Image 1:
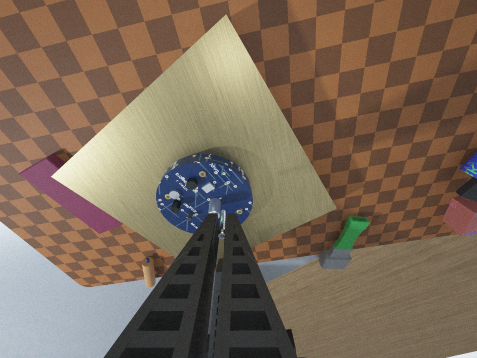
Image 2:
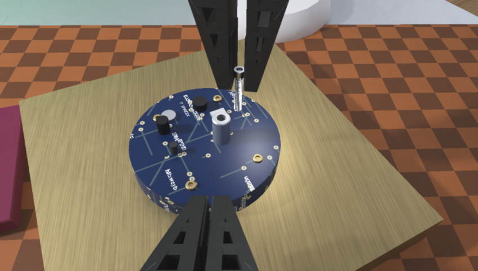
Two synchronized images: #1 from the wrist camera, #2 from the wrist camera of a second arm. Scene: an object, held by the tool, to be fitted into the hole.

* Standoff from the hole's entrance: 1.1 mm
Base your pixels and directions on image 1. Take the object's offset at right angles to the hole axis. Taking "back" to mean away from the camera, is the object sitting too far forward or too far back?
too far forward
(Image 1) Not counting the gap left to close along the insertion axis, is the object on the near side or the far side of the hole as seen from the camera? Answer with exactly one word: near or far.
near
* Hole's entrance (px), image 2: (221, 117)
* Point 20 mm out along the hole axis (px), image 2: (220, 78)
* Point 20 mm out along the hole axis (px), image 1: (211, 243)
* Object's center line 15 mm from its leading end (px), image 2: (239, 78)
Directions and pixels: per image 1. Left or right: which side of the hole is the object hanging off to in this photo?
right
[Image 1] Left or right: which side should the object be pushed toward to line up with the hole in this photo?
left
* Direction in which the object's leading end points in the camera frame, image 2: [-0.04, 0.69, 0.72]
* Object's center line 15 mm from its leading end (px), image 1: (222, 230)
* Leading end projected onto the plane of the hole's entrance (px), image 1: (223, 210)
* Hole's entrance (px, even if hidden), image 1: (213, 216)
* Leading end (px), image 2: (237, 109)
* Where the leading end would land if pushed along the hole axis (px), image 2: (237, 111)
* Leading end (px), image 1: (223, 211)
